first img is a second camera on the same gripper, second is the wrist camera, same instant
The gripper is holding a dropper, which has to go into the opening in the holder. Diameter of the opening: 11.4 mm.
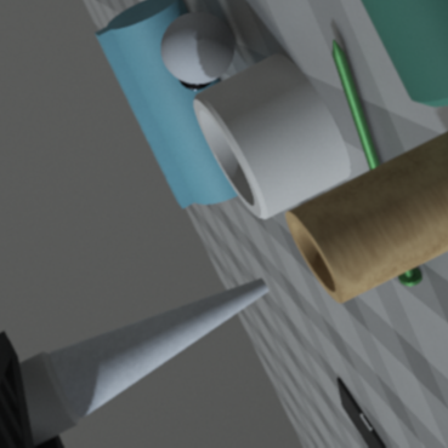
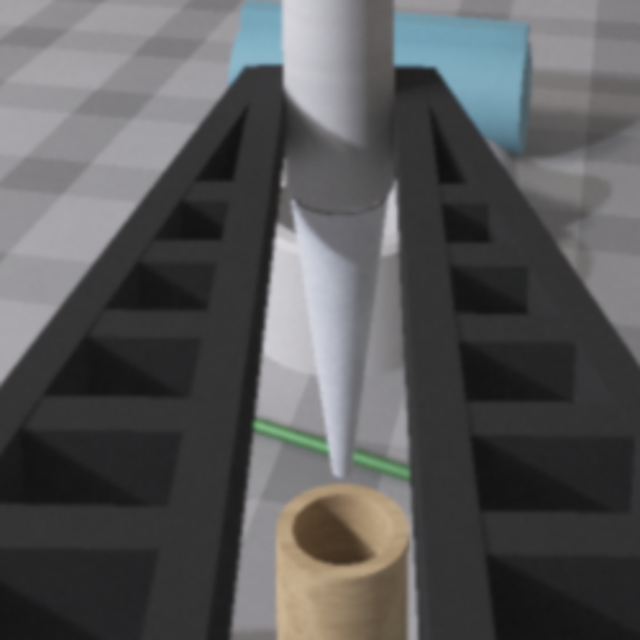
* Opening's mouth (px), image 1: (313, 256)
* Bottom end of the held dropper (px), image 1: (265, 284)
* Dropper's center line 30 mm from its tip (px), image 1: (82, 376)
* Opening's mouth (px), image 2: (342, 528)
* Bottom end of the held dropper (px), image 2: (342, 471)
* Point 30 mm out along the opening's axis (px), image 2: (343, 283)
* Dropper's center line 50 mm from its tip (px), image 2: (338, 35)
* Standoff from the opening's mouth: 8.2 mm
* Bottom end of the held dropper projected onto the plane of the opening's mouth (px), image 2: (342, 537)
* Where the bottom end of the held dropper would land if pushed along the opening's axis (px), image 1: (316, 258)
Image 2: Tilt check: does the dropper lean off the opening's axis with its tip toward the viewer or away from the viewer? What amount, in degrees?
Toward, 0.7°
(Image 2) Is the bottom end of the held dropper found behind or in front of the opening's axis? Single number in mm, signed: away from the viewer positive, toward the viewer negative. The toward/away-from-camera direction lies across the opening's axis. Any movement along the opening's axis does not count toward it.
-1.3
